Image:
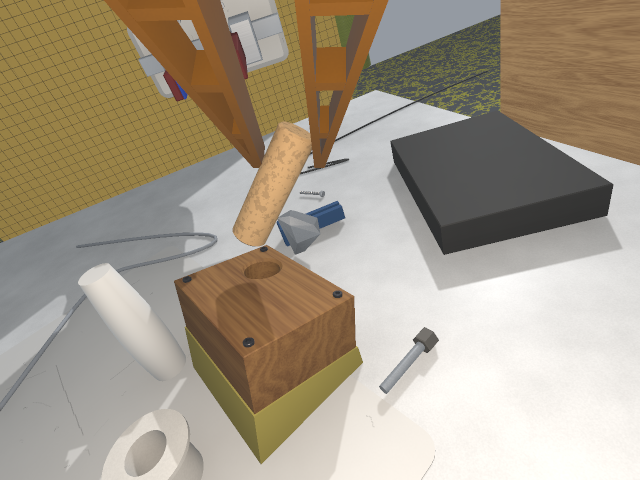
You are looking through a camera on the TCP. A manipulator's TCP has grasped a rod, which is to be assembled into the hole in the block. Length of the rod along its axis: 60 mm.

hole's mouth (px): (261,268)
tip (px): (248,236)
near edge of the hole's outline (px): (263,277)
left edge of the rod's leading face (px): (233,232)
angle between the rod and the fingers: 49.6°
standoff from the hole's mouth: 21.8 mm
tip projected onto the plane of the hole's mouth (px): (254,272)

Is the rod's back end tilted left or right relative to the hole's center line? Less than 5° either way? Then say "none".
right

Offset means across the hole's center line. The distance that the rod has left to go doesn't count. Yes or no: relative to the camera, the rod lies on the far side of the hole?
No

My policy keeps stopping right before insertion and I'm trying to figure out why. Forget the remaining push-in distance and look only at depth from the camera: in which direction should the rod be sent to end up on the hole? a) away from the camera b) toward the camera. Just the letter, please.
a

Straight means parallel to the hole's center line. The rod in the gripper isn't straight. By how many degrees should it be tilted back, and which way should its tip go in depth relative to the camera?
11.3°, tip toward the camera

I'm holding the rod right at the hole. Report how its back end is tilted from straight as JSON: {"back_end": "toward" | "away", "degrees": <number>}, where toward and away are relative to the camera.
{"back_end": "toward", "degrees": 11.3}
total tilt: 30.7°
